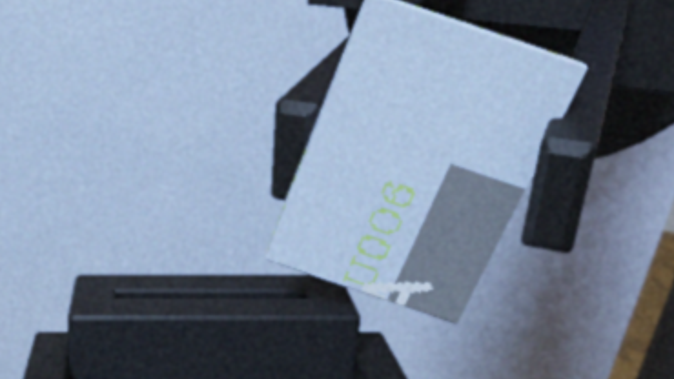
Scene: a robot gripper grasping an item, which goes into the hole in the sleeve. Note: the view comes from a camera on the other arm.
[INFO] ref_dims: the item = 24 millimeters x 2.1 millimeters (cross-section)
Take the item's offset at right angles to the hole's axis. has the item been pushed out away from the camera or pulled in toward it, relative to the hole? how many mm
pulled in toward the camera, 5.3 mm
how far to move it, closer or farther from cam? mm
farther, 5.3 mm
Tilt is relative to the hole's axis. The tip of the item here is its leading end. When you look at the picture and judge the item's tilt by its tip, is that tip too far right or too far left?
The tip is too far left.
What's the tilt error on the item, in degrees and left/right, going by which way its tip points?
17° left
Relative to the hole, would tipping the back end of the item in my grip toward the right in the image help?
No
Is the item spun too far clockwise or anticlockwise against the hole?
clockwise
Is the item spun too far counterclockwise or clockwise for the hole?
Clockwise
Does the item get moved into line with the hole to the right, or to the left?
left
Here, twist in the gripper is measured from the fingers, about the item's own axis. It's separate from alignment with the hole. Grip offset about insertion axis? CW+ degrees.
-20°
